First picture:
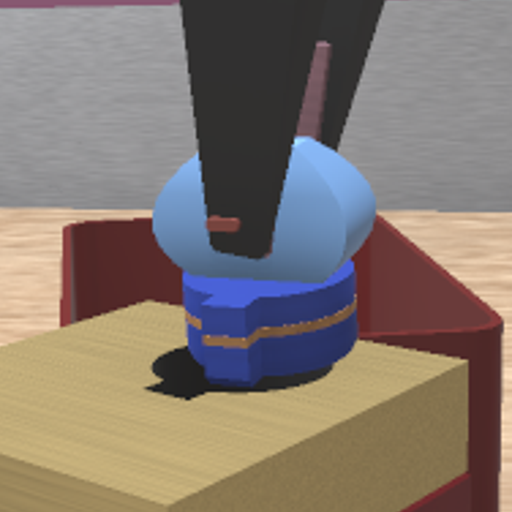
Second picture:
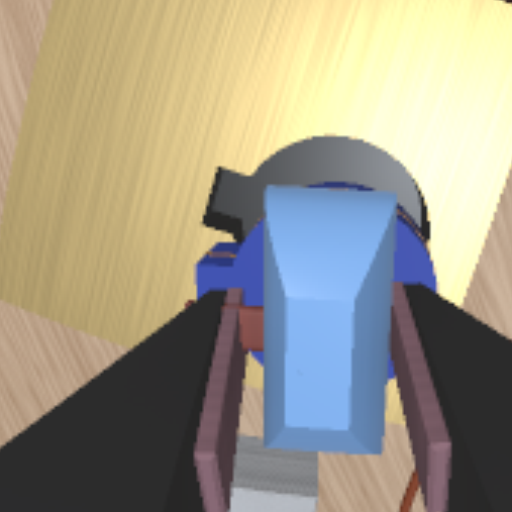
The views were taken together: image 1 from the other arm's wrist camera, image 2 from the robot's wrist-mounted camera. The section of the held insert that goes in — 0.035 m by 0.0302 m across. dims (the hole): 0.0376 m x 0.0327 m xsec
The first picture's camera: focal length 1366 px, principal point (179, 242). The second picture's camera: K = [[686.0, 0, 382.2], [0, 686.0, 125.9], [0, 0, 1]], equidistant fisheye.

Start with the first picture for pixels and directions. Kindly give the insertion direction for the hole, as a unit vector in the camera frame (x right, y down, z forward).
[0.03, 0.98, 0.20]

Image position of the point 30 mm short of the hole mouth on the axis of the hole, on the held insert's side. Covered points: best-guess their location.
(238, 199)

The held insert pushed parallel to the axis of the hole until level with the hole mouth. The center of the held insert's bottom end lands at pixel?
(273, 365)

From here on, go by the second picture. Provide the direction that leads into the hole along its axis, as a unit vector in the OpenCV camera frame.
[-0.08, -0.10, 0.99]

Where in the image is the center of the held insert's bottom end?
(338, 271)

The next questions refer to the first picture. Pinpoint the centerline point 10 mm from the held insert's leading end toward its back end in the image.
(269, 293)

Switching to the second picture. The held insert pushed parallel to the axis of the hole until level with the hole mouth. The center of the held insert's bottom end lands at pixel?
(338, 265)

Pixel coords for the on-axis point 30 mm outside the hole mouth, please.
(334, 295)

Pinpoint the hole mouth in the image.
(331, 233)

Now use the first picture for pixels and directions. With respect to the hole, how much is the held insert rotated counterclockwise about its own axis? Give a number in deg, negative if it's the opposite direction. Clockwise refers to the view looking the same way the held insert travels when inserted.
15

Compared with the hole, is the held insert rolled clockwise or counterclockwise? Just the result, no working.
counterclockwise

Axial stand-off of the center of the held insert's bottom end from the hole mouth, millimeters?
3.5 mm

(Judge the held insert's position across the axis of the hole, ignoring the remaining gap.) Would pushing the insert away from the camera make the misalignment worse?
No

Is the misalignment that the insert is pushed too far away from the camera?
No

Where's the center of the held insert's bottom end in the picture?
(273, 346)

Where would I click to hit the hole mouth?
(242, 364)

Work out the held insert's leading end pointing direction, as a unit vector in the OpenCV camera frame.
[0.08, 0.96, 0.27]

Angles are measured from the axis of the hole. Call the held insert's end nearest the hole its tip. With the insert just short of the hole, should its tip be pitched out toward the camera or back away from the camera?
Out toward the camera

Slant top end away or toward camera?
away

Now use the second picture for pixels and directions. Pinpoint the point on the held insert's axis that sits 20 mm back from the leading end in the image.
(329, 314)

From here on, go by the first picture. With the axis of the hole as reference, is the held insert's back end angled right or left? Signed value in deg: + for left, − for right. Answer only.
3

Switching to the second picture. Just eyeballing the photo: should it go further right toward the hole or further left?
It should go further left.
